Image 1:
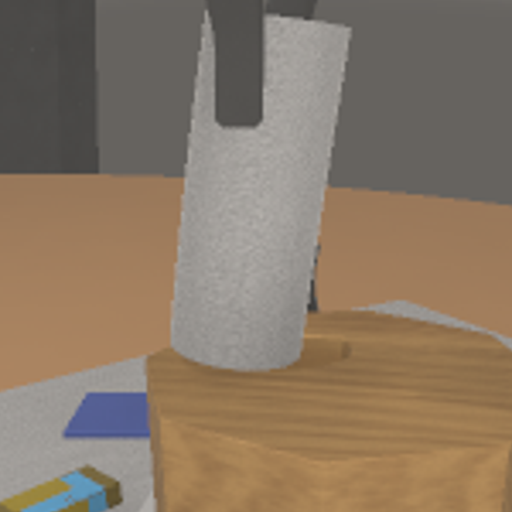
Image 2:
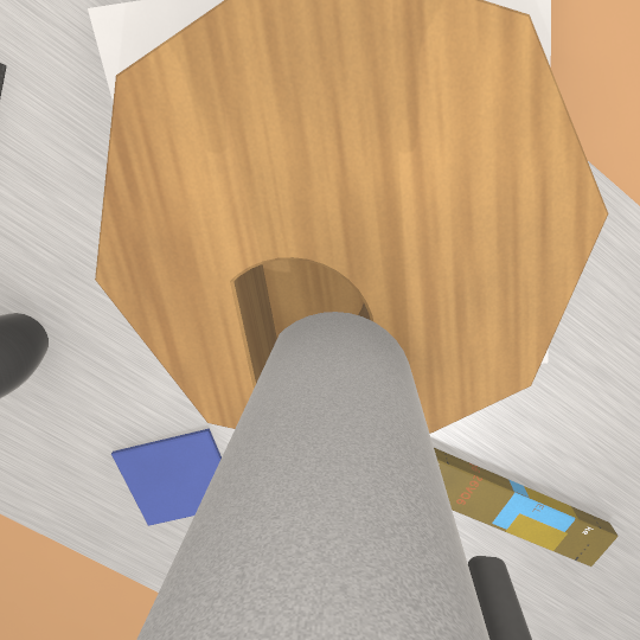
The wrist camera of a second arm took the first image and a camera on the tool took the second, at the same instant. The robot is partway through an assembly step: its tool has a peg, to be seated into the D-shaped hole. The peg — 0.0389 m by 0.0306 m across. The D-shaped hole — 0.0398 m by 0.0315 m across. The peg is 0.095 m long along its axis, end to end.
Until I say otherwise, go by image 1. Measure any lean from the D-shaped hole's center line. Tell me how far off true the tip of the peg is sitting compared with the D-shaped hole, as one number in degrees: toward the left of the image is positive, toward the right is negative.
7°
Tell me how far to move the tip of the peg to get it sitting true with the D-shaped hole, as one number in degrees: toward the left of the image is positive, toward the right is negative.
-7°
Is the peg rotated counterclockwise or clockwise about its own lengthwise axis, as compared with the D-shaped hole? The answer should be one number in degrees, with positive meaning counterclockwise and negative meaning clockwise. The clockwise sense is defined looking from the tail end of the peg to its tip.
2
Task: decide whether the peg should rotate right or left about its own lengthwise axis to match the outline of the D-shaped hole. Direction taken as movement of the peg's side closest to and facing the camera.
left
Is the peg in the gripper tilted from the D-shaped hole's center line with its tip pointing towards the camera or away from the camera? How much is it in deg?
away, 1°
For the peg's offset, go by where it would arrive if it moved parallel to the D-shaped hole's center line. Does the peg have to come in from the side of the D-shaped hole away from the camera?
No
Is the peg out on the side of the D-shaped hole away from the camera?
No
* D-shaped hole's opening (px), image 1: [285, 346]
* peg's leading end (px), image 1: [235, 345]
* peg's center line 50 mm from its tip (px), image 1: [255, 178]
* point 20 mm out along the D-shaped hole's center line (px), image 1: [286, 282]
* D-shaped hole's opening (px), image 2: [292, 337]
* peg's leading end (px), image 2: [335, 386]
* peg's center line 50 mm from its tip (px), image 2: [324, 508]
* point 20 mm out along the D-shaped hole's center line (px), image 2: [283, 376]
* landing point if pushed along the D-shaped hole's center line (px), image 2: [335, 381]
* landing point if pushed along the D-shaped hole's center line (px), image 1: [235, 353]
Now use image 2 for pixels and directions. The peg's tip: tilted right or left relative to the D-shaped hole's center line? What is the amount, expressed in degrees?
right, 2°
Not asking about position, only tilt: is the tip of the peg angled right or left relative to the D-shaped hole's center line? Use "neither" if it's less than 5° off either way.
neither
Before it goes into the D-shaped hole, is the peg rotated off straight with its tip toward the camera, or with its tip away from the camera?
It's rotated with its tip away from the camera.
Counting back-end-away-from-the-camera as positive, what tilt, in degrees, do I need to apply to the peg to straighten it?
7 degrees
